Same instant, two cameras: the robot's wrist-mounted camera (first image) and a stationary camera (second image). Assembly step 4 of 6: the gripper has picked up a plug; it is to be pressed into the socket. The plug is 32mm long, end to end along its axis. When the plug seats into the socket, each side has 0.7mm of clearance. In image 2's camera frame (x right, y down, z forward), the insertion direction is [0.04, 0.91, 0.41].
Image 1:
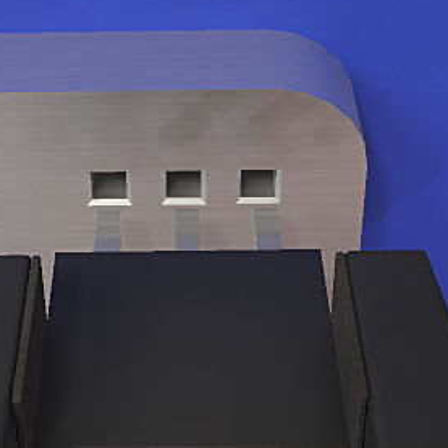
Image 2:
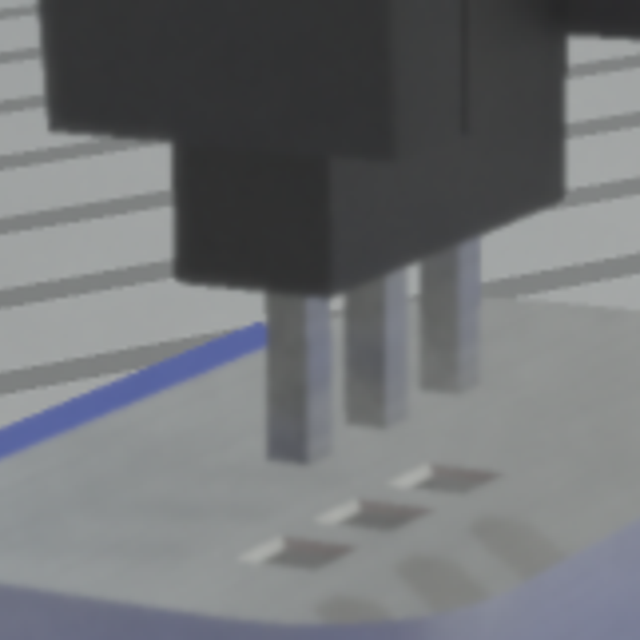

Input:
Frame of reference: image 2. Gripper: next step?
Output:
It's lined up and straight, so slide it straight in.
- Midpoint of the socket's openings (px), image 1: [183, 187]
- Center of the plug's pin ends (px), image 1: [187, 217]
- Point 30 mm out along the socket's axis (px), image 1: [186, 417]
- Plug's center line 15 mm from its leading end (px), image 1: [188, 327]
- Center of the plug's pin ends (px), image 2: [376, 421]
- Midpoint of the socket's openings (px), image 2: [374, 515]
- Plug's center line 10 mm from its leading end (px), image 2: [375, 230]
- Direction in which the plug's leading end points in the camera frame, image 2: [0.04, 0.91, 0.41]
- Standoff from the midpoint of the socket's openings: 5 mm
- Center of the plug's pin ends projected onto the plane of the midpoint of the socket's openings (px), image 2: [376, 517]
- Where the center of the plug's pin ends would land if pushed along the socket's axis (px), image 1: [186, 185]
